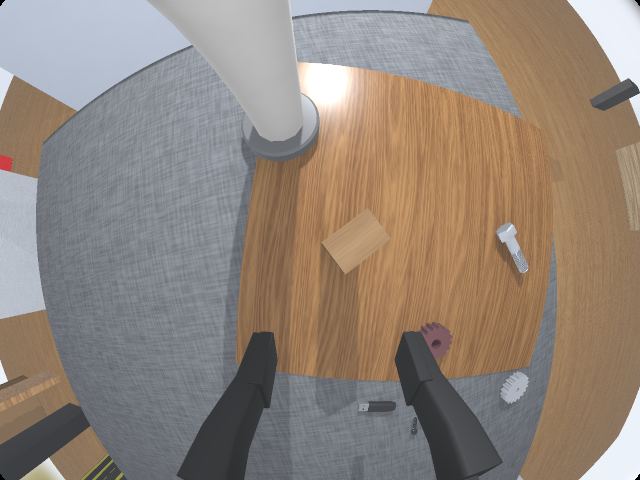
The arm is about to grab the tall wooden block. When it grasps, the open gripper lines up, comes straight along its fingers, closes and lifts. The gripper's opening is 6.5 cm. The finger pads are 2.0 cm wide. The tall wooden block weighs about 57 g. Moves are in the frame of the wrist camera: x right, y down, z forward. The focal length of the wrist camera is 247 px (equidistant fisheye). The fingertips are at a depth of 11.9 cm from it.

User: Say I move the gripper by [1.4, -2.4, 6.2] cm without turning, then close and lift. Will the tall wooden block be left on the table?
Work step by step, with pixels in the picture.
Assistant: Open fingertips: [307, 283] and [392, 283]
Their height above the table: 8.4 cm
Way in: clear.
Between the pads: nothing. They close 0.4 cm to the side of it.
Answer: Yes
